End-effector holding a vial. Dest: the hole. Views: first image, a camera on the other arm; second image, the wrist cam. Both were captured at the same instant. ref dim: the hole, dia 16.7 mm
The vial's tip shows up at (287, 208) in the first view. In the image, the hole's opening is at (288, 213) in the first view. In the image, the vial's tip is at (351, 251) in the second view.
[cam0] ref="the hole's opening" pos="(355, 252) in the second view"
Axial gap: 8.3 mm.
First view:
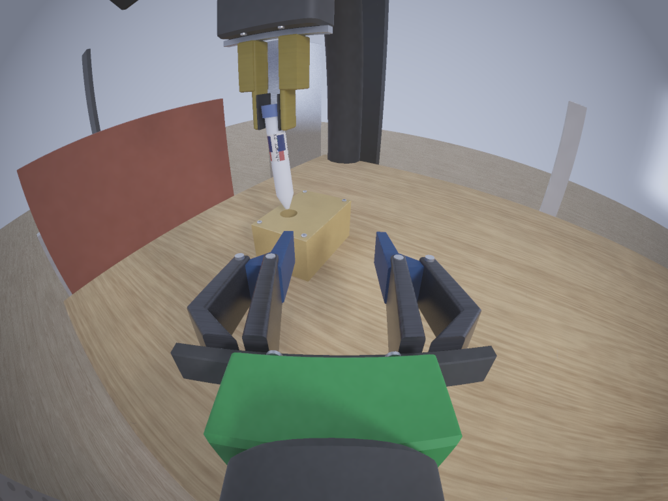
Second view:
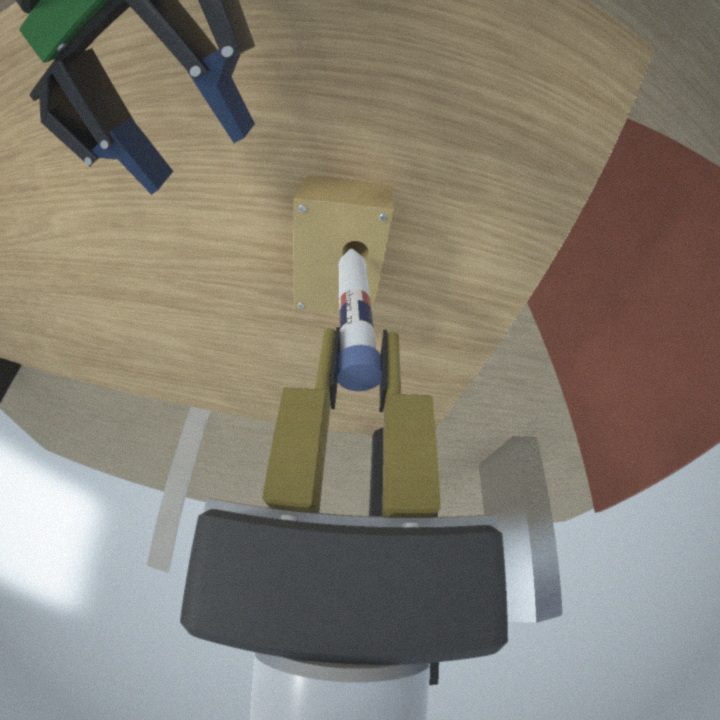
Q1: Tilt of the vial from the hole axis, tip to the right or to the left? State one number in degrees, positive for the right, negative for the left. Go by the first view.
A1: +4.8

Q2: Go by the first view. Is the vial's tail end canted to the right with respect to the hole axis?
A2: no

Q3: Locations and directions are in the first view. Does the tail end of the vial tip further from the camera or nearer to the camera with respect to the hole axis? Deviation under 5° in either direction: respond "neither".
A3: neither

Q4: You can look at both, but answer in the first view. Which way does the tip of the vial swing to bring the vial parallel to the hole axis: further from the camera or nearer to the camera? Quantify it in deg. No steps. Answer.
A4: further, 3.4°

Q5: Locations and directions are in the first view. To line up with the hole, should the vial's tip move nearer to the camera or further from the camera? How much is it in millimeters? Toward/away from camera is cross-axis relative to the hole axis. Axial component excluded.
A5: further, 5.5 mm
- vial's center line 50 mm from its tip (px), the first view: (279, 155)
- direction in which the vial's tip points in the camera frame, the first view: [0.07, 0.84, 0.54]
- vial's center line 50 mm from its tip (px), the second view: (355, 305)
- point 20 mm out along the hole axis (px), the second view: (353, 269)
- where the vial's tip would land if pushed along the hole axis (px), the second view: (352, 244)
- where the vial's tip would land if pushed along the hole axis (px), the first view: (287, 216)
